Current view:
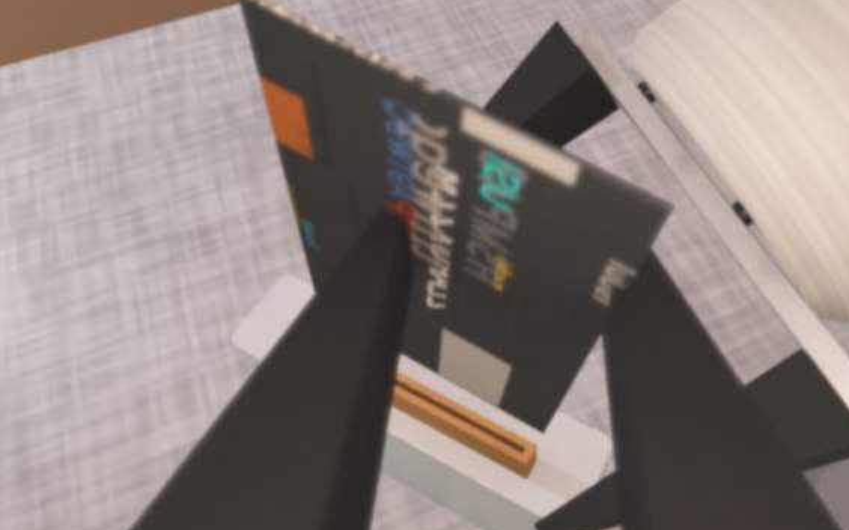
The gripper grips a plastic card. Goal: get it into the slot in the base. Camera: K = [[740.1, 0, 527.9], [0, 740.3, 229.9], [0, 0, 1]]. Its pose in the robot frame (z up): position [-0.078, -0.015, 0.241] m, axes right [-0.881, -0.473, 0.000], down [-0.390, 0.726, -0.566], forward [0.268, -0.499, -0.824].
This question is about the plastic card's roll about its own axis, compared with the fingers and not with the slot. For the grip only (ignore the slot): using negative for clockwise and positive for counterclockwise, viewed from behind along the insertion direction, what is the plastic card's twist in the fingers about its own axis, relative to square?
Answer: -28°
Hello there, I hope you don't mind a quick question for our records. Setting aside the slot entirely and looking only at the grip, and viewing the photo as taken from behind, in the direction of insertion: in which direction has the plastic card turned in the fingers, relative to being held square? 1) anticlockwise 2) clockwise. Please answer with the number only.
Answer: 2
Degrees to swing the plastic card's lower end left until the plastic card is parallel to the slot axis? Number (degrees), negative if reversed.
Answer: -6
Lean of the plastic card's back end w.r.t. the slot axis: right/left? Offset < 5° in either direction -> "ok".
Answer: right
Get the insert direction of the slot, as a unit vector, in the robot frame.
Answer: [0.00, 0.00, -1.00]
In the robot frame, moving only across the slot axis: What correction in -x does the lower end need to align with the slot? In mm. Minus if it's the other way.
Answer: -6.5
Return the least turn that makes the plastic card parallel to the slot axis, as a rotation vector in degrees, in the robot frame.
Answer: [0, 9, 0]
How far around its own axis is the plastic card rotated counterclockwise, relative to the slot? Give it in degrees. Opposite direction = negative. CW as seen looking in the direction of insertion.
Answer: 1
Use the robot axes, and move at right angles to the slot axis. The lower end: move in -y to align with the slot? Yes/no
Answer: yes
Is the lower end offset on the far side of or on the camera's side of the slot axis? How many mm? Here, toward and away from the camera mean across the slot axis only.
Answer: camera's side, 6.7 mm
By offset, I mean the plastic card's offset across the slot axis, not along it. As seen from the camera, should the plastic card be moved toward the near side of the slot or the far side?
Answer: far
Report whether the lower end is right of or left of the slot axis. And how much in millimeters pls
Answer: right, 2.3 mm
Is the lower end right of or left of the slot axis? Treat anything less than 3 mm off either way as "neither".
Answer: neither
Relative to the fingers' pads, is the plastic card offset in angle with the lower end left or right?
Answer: left
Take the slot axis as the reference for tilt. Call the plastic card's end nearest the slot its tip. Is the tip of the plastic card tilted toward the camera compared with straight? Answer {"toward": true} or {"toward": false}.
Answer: {"toward": false}
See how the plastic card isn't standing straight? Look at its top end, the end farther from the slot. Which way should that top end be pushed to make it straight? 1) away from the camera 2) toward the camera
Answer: 1
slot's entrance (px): [426, 398]
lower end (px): [429, 367]
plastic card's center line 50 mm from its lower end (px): [436, 252]
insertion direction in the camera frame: [0.00, 0.57, 0.82]
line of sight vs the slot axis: 23°
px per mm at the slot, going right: 4.2
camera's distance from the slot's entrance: 18.8 cm
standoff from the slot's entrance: 30.7 mm
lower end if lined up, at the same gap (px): [410, 343]
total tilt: 9°
